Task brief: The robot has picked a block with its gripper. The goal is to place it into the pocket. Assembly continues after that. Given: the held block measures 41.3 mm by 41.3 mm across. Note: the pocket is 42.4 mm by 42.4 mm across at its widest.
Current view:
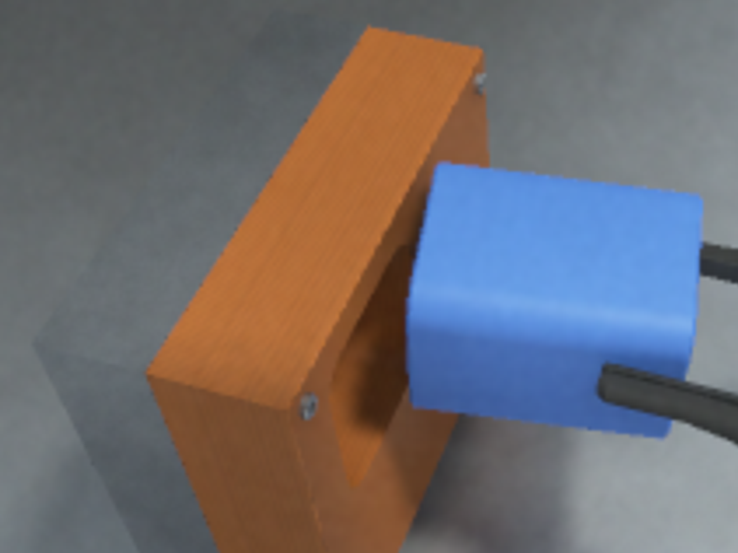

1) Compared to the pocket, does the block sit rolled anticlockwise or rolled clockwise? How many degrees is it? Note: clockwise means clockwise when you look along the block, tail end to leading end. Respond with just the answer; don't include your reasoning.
anticlockwise, 4°

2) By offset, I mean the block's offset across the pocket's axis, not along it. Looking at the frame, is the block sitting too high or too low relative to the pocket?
Too high

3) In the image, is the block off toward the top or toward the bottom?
Top

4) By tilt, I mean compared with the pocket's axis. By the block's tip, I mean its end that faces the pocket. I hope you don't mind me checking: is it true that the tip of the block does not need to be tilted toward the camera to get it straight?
Yes

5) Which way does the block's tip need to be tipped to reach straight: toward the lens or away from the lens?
Away from the lens, by 11°.

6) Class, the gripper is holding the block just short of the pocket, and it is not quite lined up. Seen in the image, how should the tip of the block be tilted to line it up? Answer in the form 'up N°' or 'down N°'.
up 7°

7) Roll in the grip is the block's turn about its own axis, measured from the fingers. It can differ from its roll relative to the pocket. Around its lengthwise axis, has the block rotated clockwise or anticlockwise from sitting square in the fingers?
anticlockwise
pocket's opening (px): (379, 367)
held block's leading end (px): (423, 286)
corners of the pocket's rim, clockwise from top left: (406, 228), (422, 354), (352, 502), (324, 383)
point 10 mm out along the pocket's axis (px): (423, 378)
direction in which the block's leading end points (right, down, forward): [-0.99, -0.13, 0.02]
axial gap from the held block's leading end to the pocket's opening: 5 mm
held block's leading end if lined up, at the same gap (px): (402, 373)
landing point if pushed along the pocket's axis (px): (400, 280)
